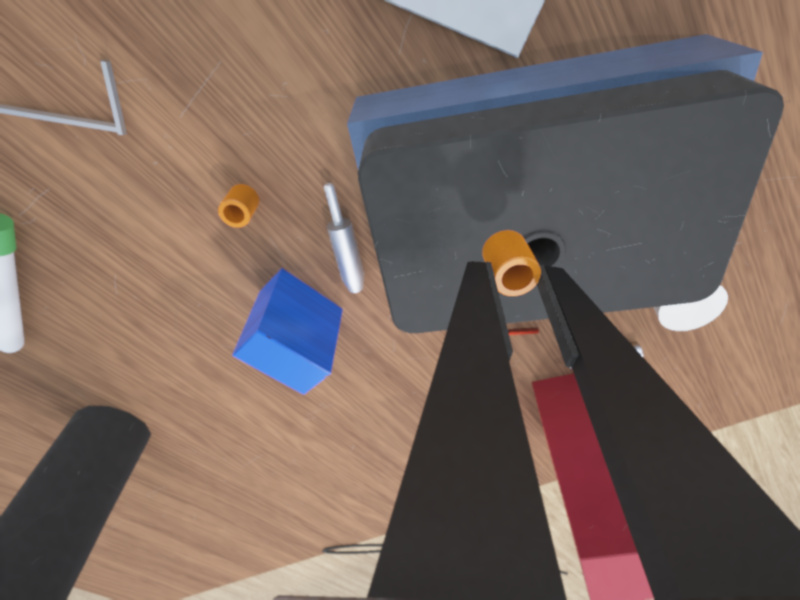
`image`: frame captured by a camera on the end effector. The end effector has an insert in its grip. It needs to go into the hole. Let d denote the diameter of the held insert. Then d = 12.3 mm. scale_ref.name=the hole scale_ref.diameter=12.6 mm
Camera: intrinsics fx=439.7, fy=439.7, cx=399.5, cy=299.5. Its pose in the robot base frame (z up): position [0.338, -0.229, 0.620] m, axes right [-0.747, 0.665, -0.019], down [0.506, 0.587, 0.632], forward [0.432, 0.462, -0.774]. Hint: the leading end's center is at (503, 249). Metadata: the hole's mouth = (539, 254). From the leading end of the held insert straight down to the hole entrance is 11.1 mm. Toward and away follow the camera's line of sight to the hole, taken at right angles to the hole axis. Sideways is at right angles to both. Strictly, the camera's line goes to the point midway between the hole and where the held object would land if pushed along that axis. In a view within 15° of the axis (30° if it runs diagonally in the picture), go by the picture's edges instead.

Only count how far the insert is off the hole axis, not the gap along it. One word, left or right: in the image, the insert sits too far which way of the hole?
left
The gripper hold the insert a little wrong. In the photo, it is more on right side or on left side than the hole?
Left side
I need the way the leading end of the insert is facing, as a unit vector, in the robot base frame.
[0.08, -0.03, -1.00]
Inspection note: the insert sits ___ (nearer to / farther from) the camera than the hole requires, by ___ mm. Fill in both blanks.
Nearer to, 14 mm
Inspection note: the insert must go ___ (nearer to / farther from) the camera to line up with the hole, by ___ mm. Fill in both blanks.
Farther from, 14 mm
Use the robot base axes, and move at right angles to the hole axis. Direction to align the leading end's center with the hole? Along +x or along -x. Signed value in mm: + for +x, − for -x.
-5
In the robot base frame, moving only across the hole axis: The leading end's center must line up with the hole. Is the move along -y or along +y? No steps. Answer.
+y
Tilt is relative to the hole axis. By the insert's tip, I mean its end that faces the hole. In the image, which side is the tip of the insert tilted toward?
Left
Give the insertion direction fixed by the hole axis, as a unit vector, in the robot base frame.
[0.00, 0.00, -1.00]
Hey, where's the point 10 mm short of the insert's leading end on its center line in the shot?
(513, 269)
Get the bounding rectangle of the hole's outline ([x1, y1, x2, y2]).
[519, 237, 560, 271]
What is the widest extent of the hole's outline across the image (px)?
42
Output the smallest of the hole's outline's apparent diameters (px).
32
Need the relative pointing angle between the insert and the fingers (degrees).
5.4
